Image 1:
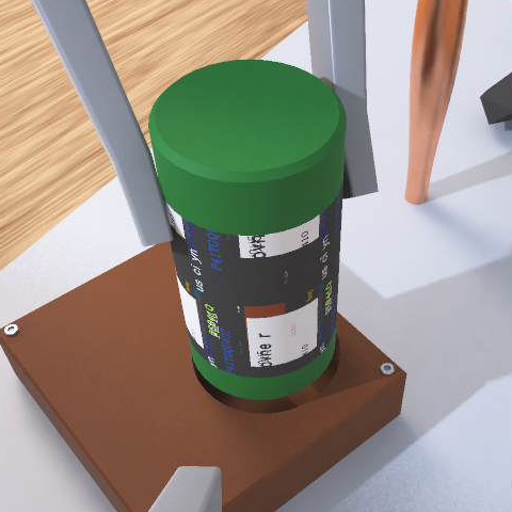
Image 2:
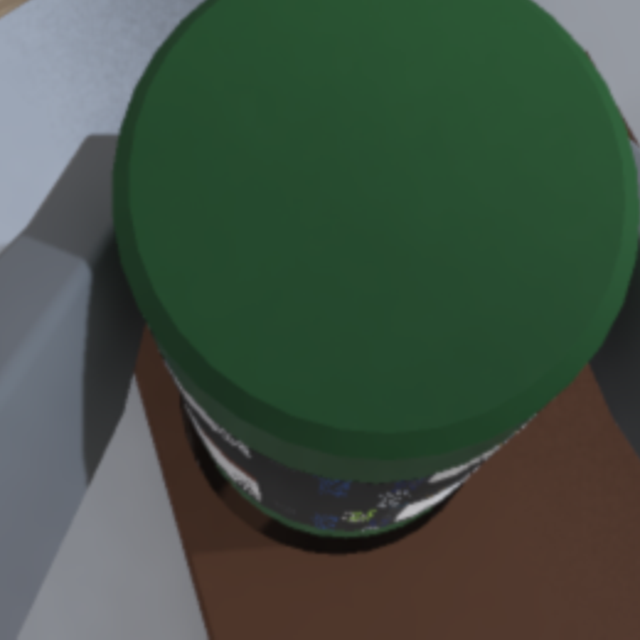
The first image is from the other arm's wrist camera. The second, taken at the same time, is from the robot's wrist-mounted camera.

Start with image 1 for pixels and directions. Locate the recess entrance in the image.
(266, 350)
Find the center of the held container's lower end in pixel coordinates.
(263, 342)
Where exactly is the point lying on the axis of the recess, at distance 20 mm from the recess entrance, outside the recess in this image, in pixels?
(264, 318)
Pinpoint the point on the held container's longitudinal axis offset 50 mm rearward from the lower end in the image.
(257, 251)
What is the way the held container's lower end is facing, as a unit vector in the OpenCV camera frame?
[-0.03, 0.64, 0.77]
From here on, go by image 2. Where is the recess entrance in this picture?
(334, 376)
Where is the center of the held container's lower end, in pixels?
(341, 365)
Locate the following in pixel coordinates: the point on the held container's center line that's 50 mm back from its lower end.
(353, 296)
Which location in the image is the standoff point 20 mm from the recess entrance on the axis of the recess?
(338, 355)
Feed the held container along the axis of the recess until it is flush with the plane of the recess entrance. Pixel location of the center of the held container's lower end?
(340, 371)
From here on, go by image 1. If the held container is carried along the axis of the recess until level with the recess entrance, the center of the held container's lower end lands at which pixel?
(264, 352)
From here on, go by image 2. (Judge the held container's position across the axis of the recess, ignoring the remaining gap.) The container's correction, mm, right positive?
-1 mm
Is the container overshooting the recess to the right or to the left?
right
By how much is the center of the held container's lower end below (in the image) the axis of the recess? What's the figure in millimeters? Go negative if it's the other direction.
-1
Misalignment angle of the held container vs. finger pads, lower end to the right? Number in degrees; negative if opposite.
+0.4
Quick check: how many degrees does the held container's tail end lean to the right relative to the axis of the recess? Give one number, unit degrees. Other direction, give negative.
-0.3
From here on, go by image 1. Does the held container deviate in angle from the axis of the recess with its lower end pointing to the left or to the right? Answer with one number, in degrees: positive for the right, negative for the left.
-0.4
